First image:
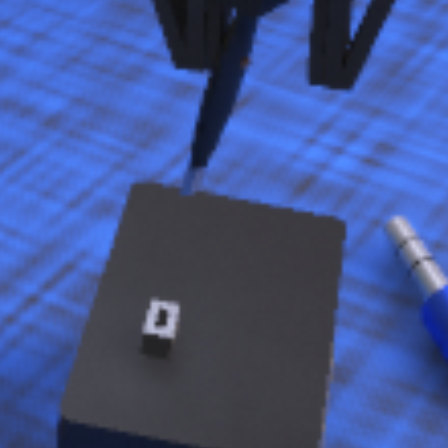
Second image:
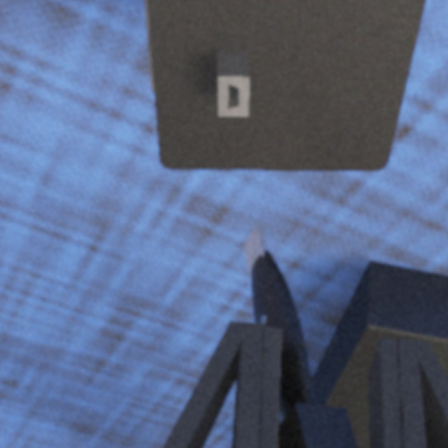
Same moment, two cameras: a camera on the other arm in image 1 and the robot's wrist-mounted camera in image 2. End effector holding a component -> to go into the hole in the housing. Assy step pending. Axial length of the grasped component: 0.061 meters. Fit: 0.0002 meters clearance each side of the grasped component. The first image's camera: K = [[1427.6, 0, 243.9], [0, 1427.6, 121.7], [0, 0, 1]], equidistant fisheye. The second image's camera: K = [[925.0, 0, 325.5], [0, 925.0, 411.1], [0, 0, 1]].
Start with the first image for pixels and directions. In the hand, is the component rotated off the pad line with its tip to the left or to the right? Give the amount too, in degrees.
13 deg left
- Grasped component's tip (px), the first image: (190, 190)

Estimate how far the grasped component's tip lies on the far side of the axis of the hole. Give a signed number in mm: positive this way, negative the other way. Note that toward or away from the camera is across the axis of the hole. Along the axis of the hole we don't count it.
-0.6
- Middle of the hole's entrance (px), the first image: (162, 318)

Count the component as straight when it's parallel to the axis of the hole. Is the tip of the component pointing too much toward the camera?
Yes

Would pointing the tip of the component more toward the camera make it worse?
Yes
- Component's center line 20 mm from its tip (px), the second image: (281, 344)
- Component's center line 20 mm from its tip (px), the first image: (225, 80)
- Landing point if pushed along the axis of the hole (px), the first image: (171, 322)
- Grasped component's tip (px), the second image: (253, 236)
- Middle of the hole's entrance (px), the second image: (233, 97)

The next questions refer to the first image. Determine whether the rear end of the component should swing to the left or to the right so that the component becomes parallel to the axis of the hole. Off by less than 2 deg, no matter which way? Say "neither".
Left

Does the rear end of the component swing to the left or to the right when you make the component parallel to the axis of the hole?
Left
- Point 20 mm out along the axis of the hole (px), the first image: (174, 225)
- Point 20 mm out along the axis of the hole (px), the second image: (239, 194)

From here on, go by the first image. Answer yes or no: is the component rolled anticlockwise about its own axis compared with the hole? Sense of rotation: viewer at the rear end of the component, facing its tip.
No
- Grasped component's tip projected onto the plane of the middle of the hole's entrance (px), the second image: (244, 99)

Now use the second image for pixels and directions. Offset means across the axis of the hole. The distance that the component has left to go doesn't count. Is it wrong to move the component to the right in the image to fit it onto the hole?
Yes
